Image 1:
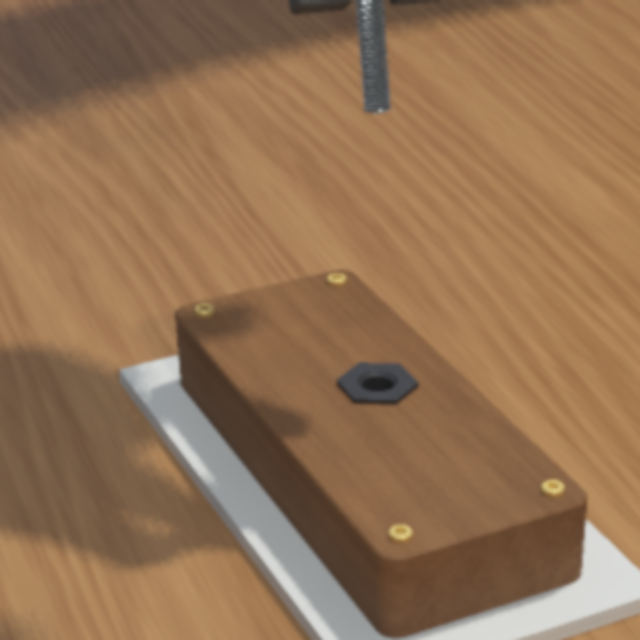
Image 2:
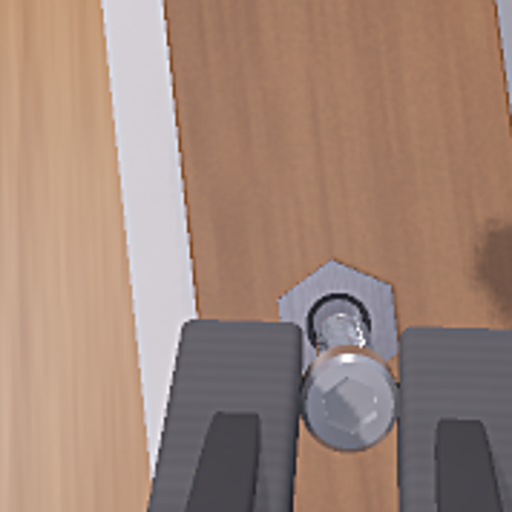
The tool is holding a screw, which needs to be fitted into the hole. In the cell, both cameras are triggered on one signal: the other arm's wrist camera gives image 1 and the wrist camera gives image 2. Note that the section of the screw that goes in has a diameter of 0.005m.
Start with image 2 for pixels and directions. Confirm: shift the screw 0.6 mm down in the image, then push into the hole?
Not yet. Tilt the screw's tail end 10° up in the image, pivoting on its leading end. Then make that move, and push it straight in.
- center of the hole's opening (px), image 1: (377, 380)
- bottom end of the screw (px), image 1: (377, 110)
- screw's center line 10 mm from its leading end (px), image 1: (373, 51)
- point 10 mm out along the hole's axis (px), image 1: (377, 334)
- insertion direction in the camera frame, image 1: [-0.01, 0.82, 0.57]
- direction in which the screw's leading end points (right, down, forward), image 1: [0.06, 0.90, 0.44]
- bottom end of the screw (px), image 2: (342, 339)
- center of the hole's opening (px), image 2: (338, 325)
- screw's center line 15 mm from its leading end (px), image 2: (347, 377)
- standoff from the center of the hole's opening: 54.5 mm
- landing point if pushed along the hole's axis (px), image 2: (338, 320)
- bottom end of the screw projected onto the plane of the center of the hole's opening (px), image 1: (378, 382)
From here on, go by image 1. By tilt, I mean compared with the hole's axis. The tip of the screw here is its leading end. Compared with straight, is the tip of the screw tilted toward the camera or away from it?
The tip is tilted 9° toward the camera.
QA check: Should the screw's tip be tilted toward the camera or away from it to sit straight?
The tip should be tilted 9° away from the camera.
